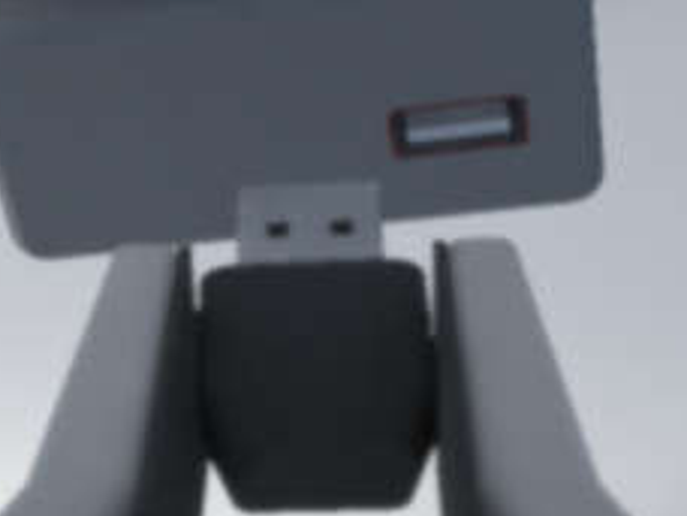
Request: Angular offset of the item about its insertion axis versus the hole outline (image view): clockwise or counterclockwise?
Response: clockwise

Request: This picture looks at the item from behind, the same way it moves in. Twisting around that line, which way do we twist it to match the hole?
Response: Counterclockwise.

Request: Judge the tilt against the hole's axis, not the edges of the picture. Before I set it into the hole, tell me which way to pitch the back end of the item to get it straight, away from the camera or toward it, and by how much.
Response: Toward the camera by 7°

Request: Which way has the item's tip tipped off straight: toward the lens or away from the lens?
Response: Toward the lens, by 7°.

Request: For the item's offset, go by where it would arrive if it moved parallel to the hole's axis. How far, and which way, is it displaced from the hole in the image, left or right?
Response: 14 mm left

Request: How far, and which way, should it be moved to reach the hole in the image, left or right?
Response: 14 mm right

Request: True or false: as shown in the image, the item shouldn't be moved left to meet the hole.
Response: True

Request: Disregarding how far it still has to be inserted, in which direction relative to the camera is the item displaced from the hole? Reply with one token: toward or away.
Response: toward
